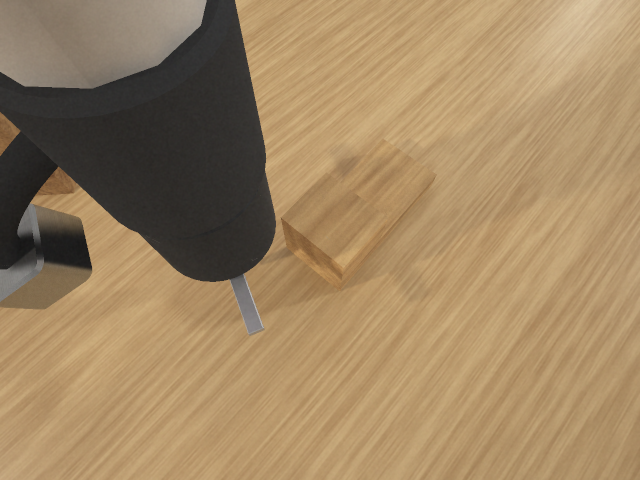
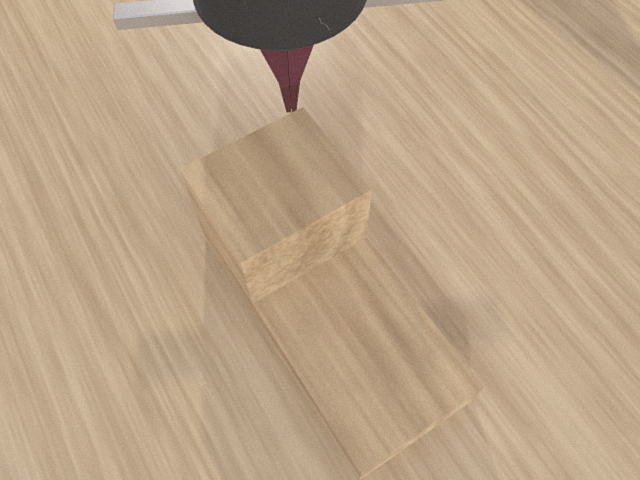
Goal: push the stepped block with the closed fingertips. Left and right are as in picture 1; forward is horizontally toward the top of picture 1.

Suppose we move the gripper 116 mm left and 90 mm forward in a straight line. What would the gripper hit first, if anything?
Nothing
